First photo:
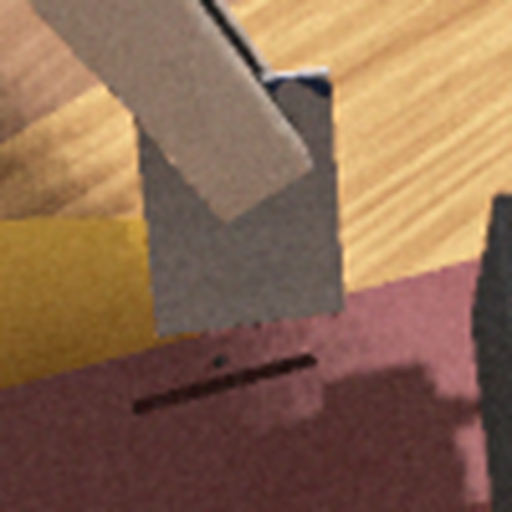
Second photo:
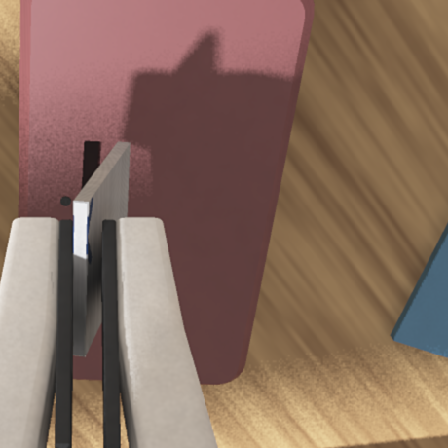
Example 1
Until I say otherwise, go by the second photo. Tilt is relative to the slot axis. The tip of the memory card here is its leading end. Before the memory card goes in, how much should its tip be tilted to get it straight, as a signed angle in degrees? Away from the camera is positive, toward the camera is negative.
-12.3°

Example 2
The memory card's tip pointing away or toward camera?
away

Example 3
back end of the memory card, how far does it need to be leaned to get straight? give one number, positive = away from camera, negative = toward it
+12.3°

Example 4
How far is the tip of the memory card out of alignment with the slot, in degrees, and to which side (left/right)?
12.3 degrees, right

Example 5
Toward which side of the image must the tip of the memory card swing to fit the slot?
Left

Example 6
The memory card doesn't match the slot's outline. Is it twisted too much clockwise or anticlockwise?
anticlockwise

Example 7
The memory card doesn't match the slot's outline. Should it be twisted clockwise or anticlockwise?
clockwise

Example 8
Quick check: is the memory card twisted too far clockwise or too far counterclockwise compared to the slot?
counterclockwise

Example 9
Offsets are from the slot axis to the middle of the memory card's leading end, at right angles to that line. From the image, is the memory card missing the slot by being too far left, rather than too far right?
No

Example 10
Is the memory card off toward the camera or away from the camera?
toward the camera
